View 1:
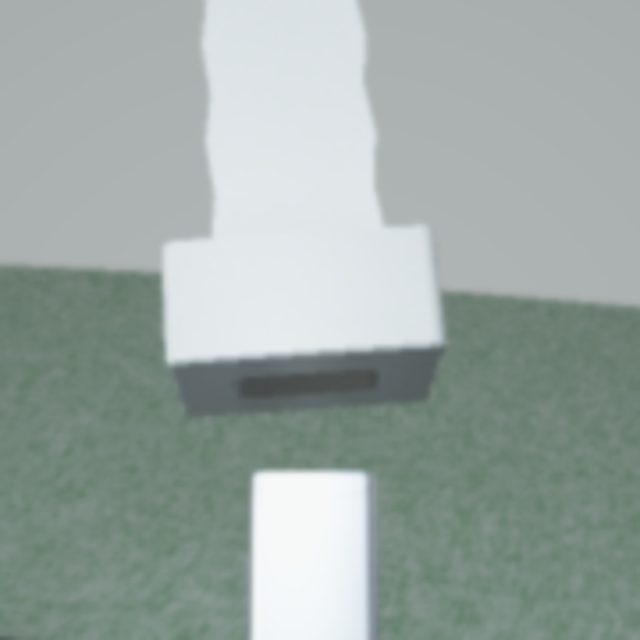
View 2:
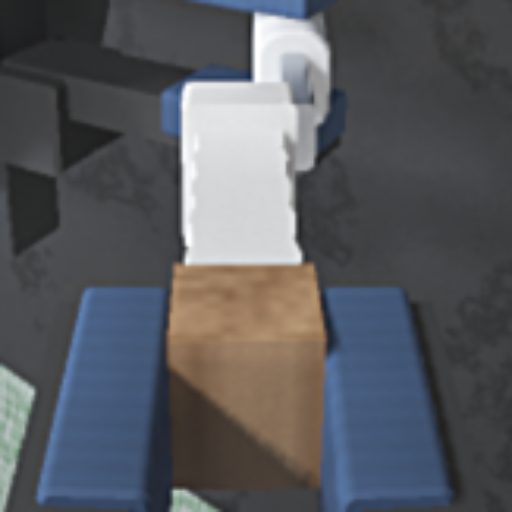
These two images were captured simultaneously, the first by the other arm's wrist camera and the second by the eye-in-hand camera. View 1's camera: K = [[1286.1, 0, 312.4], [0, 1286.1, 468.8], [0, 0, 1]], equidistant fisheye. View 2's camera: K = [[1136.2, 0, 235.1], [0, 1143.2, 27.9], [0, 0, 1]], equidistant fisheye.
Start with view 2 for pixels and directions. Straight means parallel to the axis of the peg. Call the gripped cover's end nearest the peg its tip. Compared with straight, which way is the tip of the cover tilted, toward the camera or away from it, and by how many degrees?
Away from the camera, 4°
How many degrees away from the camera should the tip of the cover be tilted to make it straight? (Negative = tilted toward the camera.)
-4°
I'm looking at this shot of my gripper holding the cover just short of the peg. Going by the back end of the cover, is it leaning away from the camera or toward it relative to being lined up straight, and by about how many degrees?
Toward the camera, 4°
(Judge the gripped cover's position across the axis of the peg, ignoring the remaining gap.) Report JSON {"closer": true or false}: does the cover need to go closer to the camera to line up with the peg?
{"closer": false}
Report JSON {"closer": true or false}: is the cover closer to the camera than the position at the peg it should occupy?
{"closer": true}
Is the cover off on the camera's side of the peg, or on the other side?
the camera's side
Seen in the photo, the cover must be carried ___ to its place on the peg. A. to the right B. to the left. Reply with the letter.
A
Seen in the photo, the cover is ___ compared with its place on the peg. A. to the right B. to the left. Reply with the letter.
B
